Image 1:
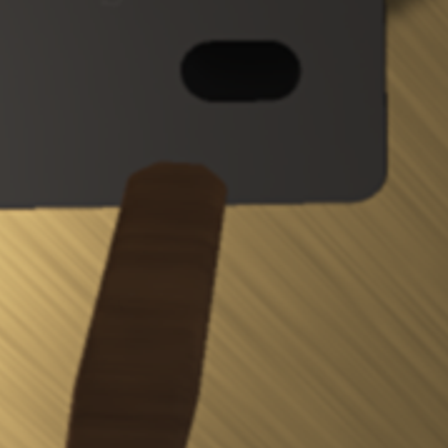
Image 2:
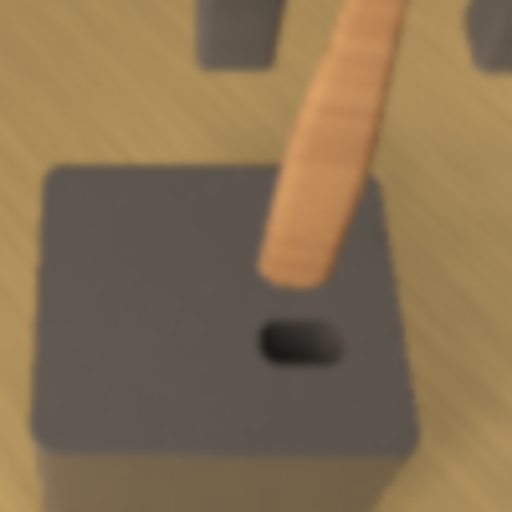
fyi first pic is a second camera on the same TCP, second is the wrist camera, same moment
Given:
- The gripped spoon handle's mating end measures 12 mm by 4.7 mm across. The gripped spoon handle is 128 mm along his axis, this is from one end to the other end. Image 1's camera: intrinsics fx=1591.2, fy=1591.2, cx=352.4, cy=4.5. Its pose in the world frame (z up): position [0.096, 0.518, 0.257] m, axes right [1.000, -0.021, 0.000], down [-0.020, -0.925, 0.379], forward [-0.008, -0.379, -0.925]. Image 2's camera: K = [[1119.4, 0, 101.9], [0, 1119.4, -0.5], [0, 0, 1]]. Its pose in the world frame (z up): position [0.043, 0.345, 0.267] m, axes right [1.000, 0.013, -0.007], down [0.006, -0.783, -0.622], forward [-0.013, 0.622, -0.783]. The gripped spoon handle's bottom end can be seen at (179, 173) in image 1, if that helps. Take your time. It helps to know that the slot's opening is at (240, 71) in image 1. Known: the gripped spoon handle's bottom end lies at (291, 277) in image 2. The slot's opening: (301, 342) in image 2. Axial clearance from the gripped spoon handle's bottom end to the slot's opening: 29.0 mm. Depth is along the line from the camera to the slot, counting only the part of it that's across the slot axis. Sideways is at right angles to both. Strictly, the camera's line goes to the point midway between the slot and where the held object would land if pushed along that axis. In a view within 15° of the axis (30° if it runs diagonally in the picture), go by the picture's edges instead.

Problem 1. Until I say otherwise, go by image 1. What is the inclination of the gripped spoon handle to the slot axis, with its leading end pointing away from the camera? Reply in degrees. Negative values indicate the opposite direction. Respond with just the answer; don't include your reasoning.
0
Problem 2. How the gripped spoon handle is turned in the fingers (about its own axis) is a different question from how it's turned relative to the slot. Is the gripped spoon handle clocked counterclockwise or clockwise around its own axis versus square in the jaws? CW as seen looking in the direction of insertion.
clockwise
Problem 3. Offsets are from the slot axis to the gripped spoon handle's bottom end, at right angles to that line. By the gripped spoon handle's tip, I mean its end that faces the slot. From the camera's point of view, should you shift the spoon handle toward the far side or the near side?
The near side
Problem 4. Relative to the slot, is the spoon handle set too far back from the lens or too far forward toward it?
Too far back from the lens, 1.2 mm.
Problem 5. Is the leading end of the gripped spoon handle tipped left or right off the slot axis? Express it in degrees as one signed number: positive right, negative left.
0
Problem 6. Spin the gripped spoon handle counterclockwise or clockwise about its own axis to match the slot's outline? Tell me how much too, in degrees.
5° counterclockwise
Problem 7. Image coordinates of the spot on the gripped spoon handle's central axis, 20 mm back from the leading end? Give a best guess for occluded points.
(162, 261)
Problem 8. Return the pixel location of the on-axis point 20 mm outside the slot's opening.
(230, 138)
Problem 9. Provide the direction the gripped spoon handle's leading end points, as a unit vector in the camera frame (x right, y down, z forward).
[0.00, -0.38, 0.92]
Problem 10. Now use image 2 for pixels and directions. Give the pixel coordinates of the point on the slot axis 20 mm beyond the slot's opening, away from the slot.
(316, 299)
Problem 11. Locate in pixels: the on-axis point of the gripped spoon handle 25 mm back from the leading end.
(312, 208)
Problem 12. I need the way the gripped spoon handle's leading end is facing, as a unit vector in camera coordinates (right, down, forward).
[0.00, 0.62, 0.79]
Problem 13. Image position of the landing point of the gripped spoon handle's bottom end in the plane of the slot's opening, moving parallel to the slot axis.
(272, 342)
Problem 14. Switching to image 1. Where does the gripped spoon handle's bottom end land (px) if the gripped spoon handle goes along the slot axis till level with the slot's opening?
(201, 72)
